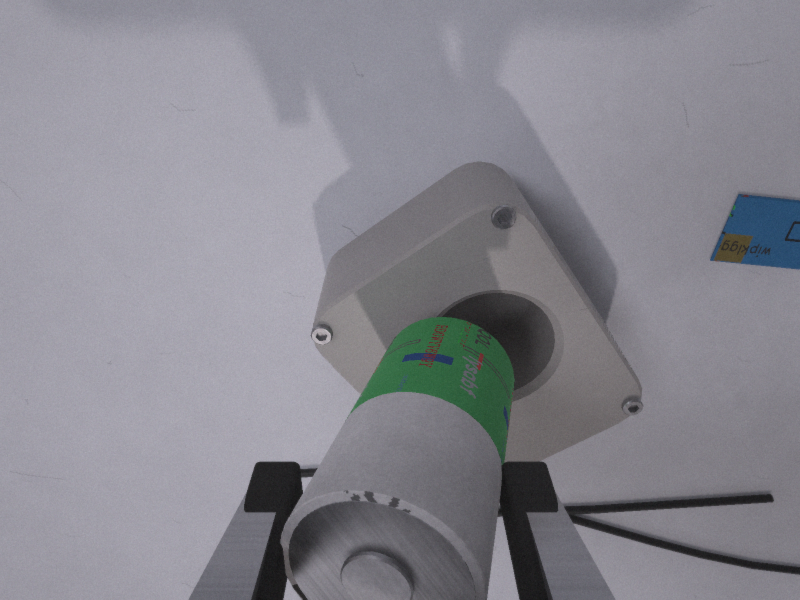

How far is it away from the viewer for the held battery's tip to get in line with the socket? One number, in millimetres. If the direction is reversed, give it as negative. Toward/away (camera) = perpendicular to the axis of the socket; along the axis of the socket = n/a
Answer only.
+4
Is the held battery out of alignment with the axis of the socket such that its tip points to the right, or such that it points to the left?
right
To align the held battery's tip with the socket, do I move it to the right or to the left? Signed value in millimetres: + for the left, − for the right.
-13
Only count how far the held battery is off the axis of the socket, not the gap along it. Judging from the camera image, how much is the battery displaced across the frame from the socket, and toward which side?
13 mm toward the left
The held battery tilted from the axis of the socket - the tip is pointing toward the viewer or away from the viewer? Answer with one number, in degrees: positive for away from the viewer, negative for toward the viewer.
+10
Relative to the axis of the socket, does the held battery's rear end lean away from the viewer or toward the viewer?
toward
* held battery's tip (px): (447, 376)
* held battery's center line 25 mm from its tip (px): (426, 436)
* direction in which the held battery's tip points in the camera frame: [0.26, -0.38, 0.89]
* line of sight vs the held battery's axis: 32 degrees
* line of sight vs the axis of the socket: 37 degrees
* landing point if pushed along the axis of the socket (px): (444, 348)
